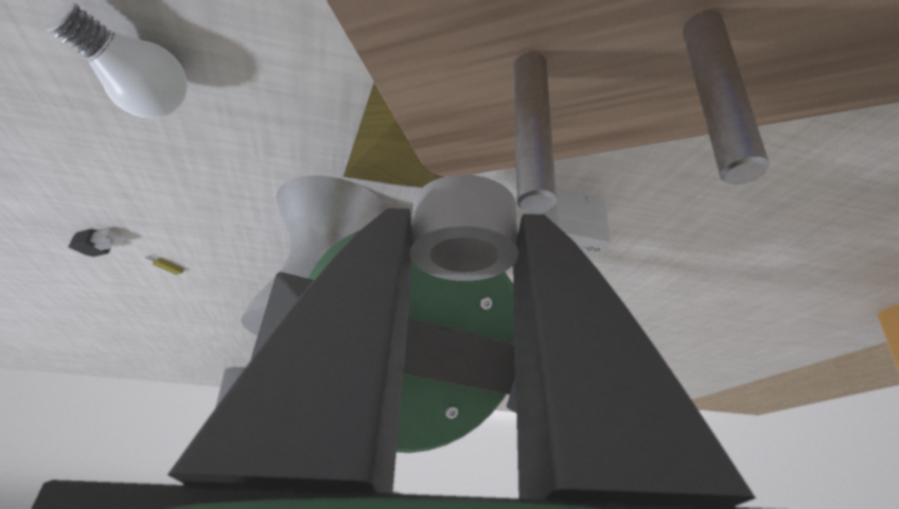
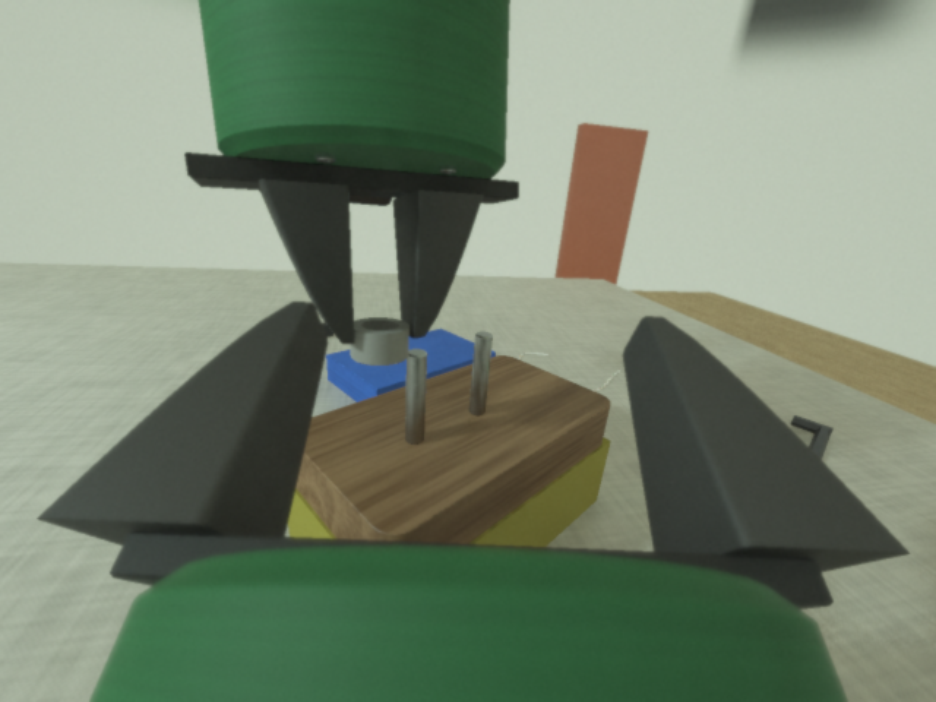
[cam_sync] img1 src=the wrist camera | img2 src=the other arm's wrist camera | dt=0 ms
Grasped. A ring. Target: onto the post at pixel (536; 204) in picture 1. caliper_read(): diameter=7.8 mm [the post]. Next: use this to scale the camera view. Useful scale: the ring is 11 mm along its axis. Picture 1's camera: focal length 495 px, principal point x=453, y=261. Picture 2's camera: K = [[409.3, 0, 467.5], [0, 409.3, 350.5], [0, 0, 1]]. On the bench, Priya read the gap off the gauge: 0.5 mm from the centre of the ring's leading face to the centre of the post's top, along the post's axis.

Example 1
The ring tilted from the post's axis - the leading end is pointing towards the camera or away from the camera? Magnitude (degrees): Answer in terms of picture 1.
1.9° away

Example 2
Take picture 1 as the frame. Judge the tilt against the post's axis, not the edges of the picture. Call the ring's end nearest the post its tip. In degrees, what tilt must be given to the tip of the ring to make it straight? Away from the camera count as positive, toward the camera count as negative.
-1.9°

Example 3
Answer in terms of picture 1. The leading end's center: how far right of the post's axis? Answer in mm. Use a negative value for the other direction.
-14.2
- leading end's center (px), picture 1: x=464, y=206
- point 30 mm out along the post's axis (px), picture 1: x=544, y=352
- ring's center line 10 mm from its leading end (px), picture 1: x=464, y=249
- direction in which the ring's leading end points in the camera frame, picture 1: [0.02, -0.87, 0.49]
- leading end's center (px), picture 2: x=380, y=355
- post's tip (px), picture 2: x=417, y=351
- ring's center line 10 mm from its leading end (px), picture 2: x=380, y=328
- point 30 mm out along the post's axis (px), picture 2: x=419, y=272
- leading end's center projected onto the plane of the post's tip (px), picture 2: x=380, y=356
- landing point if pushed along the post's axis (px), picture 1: x=464, y=204

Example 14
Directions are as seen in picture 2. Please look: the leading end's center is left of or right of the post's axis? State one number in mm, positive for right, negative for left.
-13.3

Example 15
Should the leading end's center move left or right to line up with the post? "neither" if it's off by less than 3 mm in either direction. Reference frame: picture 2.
right

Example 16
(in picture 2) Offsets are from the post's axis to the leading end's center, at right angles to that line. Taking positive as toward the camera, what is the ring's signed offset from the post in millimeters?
+5.0 mm

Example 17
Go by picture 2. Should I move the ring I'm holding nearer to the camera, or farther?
I should move it farther.
